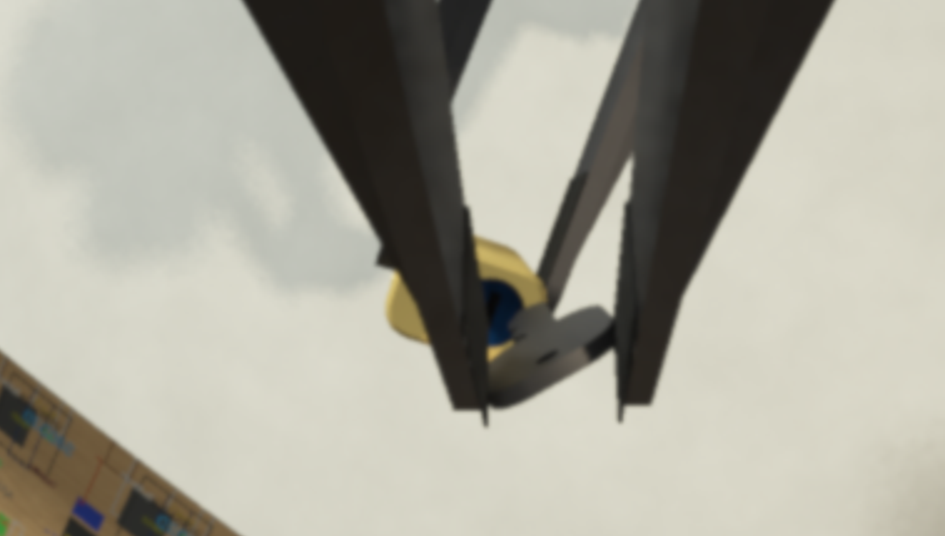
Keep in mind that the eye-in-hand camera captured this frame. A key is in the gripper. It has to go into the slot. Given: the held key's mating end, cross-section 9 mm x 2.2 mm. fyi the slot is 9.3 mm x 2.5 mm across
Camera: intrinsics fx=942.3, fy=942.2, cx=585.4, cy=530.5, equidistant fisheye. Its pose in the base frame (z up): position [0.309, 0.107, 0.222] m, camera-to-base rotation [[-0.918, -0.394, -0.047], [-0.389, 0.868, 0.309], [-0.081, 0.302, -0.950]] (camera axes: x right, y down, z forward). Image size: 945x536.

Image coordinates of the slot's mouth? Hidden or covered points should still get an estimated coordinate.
[489, 313]

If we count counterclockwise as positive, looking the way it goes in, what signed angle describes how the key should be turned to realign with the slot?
40.3°

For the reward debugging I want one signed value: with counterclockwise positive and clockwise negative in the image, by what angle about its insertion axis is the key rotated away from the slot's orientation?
-40.3°

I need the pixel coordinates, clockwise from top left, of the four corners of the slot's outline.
[491, 290], [502, 294], [487, 335], [475, 331]

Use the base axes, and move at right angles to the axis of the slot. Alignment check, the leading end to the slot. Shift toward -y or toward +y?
+y

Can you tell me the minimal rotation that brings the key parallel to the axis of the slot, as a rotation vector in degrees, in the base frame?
[0, 0, 0]

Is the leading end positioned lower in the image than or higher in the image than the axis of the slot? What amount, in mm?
0 mm

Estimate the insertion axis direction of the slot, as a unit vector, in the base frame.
[0.26, 0.00, -0.97]

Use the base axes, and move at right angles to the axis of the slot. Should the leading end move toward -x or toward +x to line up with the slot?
+x

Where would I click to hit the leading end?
[525, 314]

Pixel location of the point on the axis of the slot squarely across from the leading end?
[490, 316]

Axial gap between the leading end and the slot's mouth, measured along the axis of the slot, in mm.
Hard to tell from nearly end-on: roughly 0 to 11 mm. A side view would settle it.

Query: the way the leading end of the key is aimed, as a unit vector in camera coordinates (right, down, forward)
[-0.16, -0.40, 0.90]

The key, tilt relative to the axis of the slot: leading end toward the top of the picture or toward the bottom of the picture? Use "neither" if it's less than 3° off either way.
neither

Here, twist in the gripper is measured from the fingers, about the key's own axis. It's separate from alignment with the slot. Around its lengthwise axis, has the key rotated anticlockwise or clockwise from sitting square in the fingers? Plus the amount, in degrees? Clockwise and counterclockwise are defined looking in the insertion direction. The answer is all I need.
27.4° anticlockwise

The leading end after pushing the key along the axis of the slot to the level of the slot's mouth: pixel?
[523, 310]

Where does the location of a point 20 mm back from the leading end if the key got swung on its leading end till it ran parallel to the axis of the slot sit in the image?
[536, 333]
